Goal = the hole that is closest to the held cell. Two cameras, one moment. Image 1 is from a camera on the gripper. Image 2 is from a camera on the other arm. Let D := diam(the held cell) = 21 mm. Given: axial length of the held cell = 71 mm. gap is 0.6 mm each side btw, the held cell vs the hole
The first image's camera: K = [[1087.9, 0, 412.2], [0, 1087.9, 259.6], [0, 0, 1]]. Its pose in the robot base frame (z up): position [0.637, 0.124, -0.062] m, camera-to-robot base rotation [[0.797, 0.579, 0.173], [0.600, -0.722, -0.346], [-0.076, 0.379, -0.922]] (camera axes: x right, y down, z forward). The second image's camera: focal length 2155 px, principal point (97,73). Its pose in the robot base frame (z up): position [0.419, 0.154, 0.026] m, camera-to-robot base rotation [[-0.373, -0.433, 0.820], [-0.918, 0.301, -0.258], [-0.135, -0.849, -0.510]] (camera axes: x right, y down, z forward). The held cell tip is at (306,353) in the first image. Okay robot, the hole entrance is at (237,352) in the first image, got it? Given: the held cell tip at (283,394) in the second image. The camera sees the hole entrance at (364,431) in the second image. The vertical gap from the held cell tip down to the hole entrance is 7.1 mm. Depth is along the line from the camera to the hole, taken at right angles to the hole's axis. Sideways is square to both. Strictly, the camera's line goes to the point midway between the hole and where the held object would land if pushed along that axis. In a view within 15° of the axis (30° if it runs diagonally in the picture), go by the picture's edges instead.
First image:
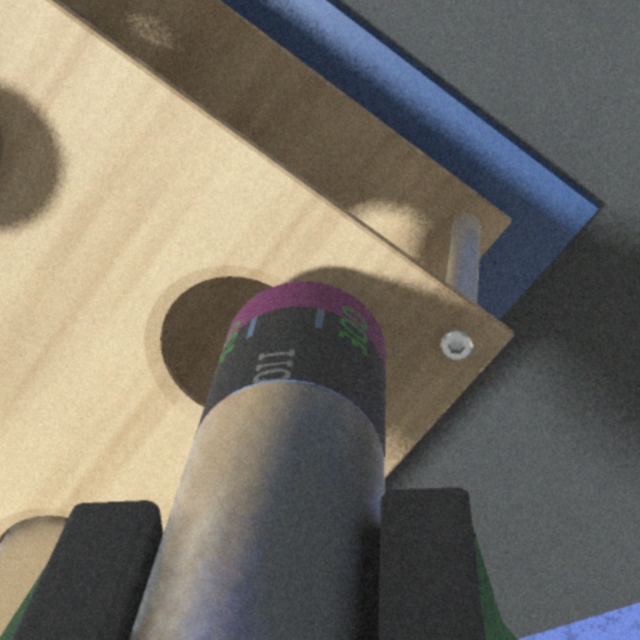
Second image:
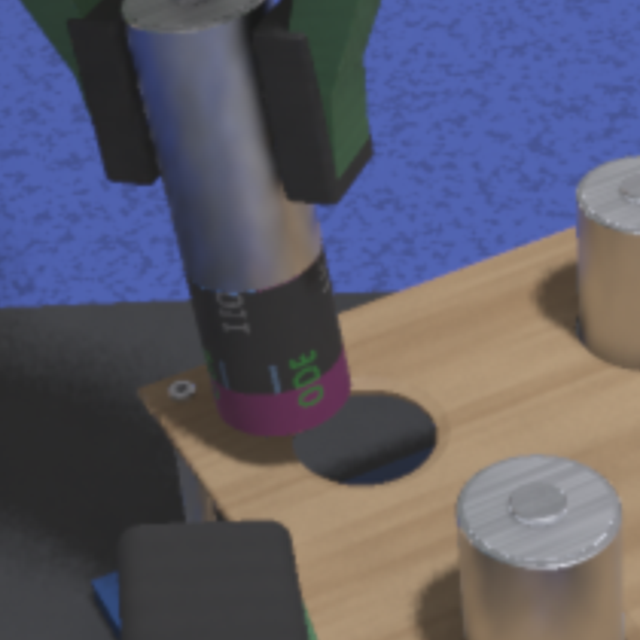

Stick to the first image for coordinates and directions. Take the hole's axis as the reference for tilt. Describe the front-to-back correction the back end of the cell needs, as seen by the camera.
Leaning away from the camera

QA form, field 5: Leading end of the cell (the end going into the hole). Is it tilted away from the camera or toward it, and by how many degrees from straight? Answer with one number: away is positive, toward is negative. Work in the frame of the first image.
2°

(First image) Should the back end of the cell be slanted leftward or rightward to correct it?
It should be slanted leftward.

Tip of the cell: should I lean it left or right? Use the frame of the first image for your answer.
Right.

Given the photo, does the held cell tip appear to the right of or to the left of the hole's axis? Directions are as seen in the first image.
right

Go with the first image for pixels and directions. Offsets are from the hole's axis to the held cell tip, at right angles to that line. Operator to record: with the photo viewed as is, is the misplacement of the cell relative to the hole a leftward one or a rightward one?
Rightward

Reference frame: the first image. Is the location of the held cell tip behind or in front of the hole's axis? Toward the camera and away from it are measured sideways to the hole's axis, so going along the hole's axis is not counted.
in front

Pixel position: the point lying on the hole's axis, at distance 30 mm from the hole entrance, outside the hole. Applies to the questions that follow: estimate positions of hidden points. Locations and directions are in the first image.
(177,473)

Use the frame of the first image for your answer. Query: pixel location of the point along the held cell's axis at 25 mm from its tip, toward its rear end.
(289,457)

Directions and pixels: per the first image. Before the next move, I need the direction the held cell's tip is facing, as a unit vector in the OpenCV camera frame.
[-0.02, -0.38, 0.93]

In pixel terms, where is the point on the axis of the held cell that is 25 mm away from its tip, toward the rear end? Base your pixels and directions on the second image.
(254,260)

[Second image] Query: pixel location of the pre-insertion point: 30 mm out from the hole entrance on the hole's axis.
(349,274)

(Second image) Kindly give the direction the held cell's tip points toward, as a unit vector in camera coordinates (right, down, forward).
[0.22, 0.86, 0.47]

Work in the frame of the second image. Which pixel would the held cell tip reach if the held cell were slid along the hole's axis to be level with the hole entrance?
(287,429)

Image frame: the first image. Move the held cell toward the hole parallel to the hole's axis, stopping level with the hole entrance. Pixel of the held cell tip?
(315,329)

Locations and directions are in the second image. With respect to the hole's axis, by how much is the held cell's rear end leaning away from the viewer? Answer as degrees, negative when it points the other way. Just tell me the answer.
2

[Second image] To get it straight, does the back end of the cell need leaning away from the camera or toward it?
Toward the camera
